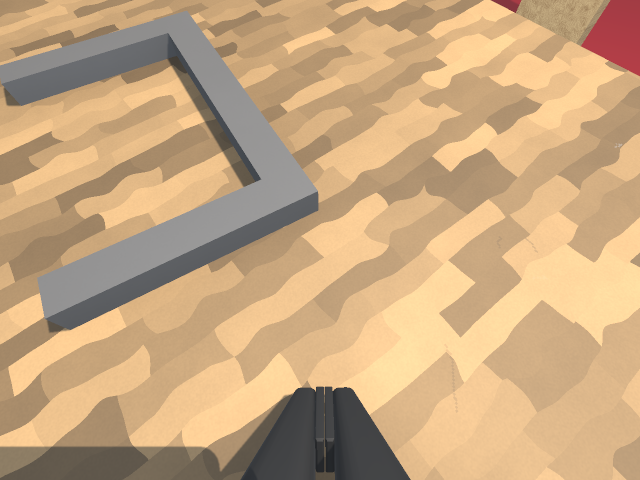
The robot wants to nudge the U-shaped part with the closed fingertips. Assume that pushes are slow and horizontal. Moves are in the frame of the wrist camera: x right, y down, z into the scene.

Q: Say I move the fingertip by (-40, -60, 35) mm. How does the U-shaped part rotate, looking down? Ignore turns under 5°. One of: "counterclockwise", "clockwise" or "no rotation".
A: no rotation
